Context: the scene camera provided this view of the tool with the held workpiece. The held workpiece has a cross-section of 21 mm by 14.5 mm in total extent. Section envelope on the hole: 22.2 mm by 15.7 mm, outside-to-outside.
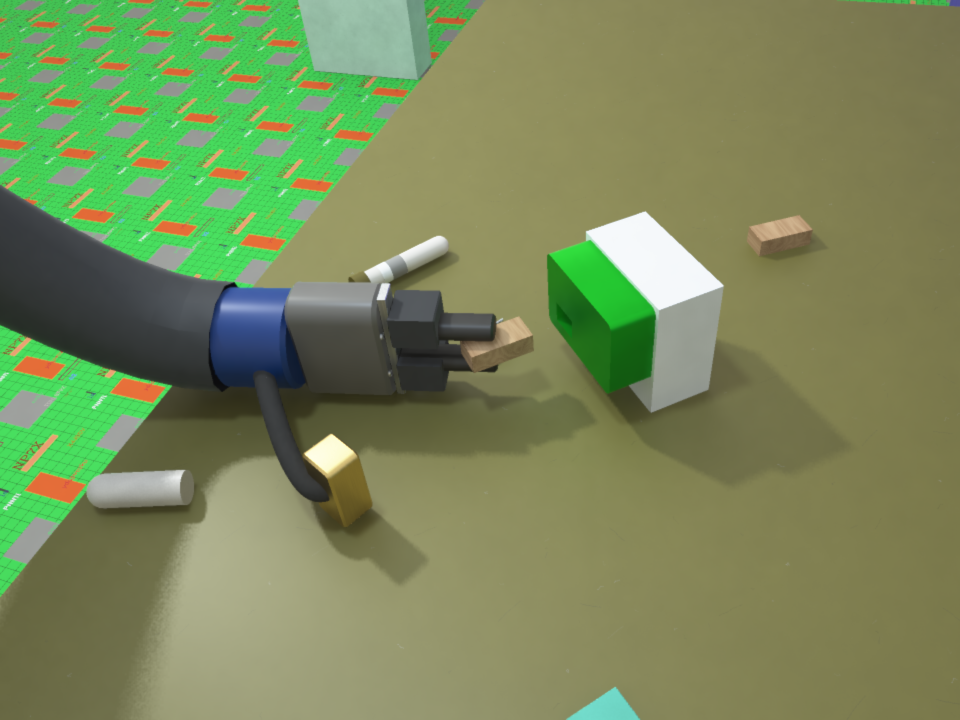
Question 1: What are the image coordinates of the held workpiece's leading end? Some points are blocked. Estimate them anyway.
(526, 333)
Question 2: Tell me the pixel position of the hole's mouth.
(564, 320)
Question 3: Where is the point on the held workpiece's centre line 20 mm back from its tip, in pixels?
(499, 343)
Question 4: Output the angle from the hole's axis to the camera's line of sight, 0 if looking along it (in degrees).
70
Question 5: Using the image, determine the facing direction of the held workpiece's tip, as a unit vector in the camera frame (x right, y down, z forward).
[0.91, -0.34, 0.23]
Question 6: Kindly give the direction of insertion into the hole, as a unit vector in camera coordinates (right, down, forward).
[0.91, -0.33, 0.23]
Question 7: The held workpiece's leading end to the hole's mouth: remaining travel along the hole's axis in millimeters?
28.0 mm
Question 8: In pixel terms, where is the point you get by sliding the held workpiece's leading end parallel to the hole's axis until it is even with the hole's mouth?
(564, 319)
